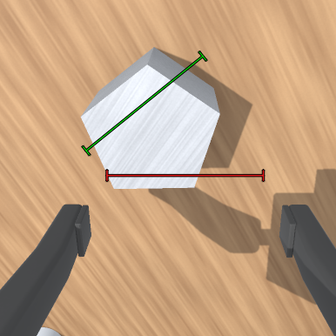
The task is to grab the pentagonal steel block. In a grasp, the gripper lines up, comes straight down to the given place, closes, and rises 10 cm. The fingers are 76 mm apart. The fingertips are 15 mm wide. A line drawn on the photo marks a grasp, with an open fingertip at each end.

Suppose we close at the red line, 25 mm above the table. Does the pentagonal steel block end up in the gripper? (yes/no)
no
